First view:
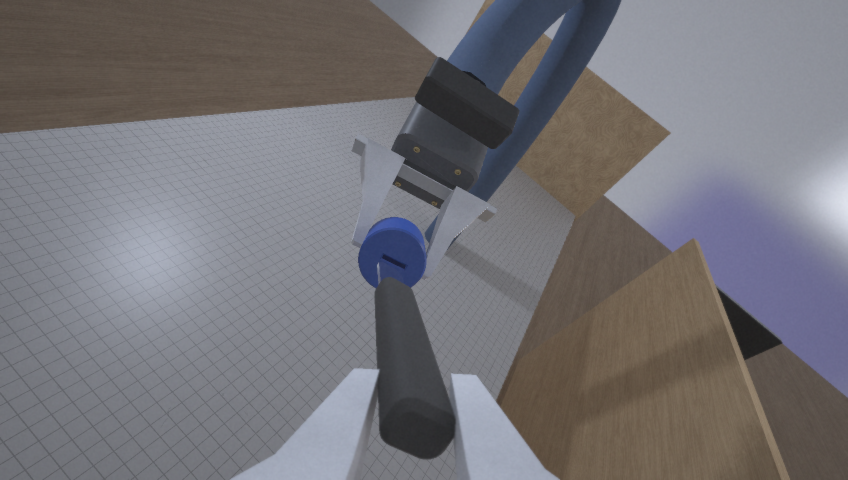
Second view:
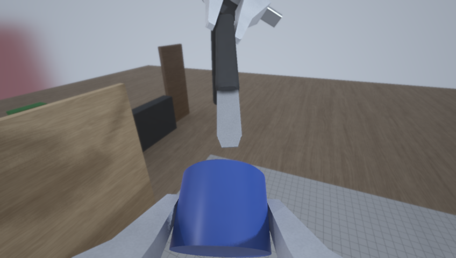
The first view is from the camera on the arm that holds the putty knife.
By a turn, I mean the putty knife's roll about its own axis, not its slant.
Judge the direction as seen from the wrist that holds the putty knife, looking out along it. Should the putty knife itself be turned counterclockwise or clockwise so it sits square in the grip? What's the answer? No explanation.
counterclockwise
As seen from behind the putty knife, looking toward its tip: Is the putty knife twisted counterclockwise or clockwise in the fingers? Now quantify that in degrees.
clockwise, 29°
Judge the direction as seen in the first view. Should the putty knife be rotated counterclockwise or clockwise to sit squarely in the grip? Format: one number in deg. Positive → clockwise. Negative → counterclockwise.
-29
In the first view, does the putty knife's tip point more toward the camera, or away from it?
away
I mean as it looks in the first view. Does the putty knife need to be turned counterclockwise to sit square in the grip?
yes
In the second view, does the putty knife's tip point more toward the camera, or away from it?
toward
